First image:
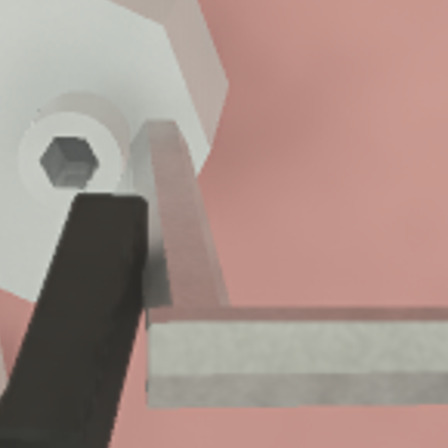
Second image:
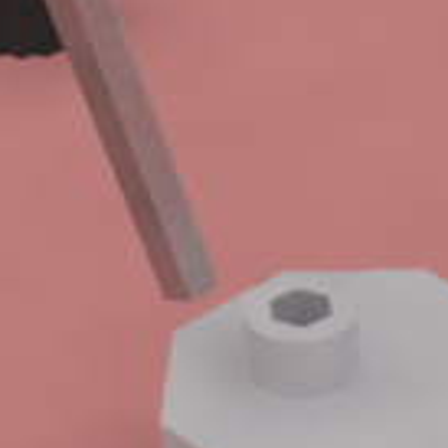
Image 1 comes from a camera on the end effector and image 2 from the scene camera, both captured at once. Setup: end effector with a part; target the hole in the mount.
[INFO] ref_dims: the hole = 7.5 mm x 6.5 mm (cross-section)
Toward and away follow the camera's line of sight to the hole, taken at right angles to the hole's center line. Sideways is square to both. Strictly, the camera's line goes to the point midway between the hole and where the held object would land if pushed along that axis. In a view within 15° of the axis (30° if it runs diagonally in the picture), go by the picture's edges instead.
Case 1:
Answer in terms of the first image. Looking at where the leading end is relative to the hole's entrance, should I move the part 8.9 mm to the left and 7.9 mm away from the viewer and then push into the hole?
No. Tilt the part's tail end 5° to the left and 13° away from the viewer, pivoting on its leading end. Then make that move, and push it straight in.
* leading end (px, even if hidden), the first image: x=159, y=144
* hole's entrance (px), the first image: x=69, y=162
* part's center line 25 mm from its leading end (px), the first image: x=168, y=195
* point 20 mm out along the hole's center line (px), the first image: x=32, y=233
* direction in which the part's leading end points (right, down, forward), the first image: [-0.14, -0.01, 0.99]
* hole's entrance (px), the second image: x=300, y=307
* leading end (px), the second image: x=190, y=286
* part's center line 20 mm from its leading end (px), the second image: x=134, y=141
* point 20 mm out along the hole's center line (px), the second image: x=292, y=149
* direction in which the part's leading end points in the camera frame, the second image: [0.30, 0.80, 0.52]
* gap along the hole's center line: 2.8 mm
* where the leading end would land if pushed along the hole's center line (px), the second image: x=192, y=307
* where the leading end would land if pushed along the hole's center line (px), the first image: x=162, y=136
